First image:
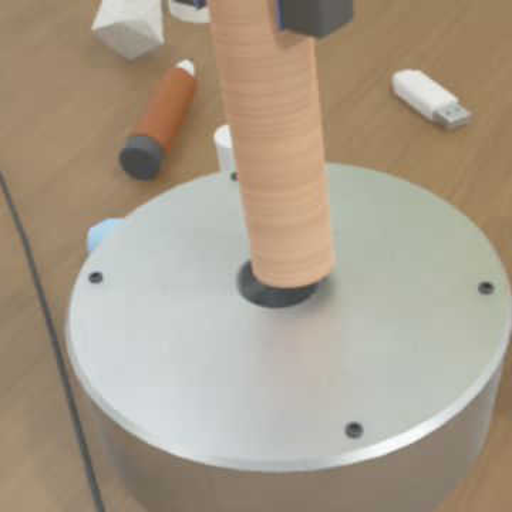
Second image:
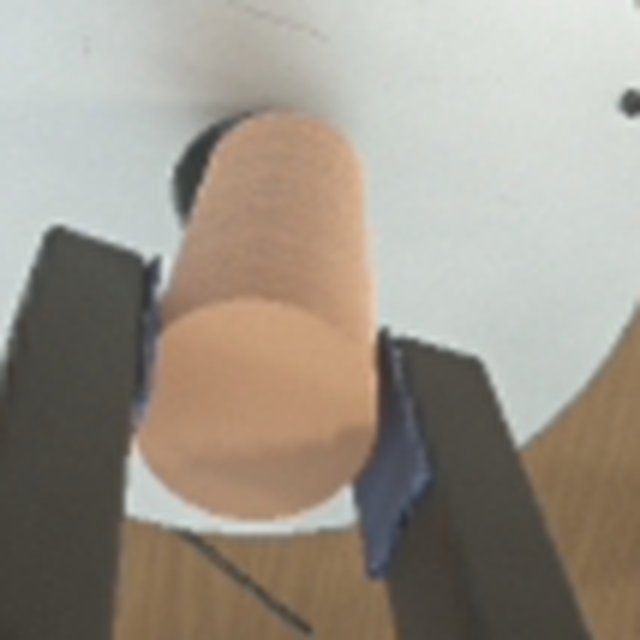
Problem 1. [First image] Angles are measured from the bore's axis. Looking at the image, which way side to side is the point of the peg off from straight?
Right
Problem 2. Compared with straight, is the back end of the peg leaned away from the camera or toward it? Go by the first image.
Away from the camera
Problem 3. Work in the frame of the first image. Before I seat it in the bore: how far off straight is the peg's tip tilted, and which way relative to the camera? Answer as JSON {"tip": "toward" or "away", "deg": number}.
{"tip": "toward", "deg": 10}
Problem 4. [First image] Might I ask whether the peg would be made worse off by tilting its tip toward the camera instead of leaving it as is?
Yes
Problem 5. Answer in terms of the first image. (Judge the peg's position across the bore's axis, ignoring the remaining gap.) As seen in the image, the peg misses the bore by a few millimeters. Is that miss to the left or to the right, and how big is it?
To the right, 4.8 mm
